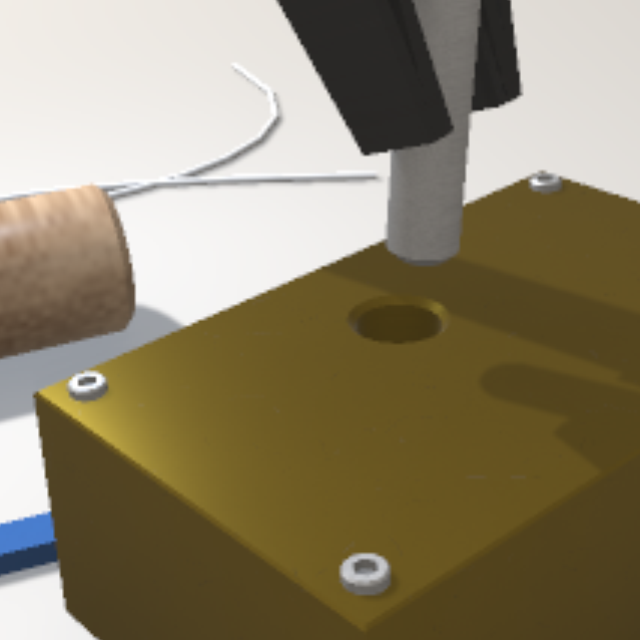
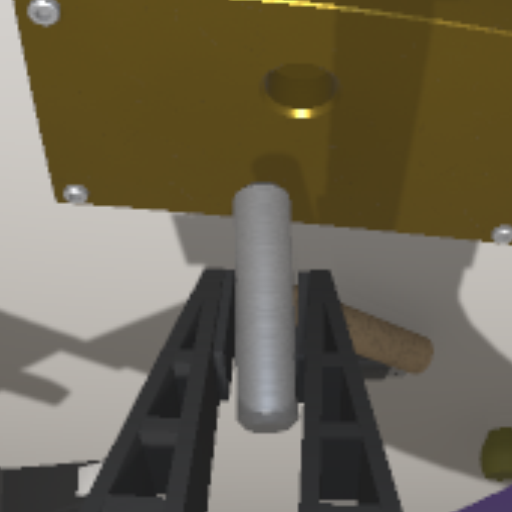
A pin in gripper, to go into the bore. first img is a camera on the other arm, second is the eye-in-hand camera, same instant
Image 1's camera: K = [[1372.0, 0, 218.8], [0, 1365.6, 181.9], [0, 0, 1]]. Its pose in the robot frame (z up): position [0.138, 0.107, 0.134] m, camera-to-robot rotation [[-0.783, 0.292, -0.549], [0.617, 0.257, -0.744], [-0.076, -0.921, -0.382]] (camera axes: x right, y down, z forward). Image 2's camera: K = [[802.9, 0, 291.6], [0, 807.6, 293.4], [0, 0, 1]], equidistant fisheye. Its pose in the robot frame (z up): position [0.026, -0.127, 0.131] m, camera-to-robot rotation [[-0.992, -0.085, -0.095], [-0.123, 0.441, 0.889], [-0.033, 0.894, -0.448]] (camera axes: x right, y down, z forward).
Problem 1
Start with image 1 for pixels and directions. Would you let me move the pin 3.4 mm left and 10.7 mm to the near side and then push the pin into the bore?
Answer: Not yet. That move goes the wrong way. Swing the pin's tail end 5° left, pivoting on its tip. Move the pin 3.4 mm left and 10.7 mm to the far side. Then slide it straight in.
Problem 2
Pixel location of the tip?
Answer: (421, 255)
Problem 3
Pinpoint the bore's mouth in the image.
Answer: (398, 318)
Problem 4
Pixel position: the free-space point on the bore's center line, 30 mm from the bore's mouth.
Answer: (392, 125)
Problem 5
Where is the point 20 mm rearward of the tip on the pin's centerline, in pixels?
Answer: (432, 114)
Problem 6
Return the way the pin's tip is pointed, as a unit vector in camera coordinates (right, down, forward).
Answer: [-0.01, 0.93, 0.37]
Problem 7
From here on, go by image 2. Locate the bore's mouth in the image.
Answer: (300, 91)
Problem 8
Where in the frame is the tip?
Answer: (261, 191)
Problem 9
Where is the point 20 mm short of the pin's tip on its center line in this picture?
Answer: (264, 297)
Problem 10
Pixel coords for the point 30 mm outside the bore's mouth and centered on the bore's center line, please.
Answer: (295, 238)
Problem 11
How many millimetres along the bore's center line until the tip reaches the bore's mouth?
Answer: 15.3 mm
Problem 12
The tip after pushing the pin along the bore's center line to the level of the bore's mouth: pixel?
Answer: (266, 123)
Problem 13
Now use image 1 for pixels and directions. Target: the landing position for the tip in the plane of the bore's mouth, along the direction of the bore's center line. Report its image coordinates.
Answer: (423, 354)
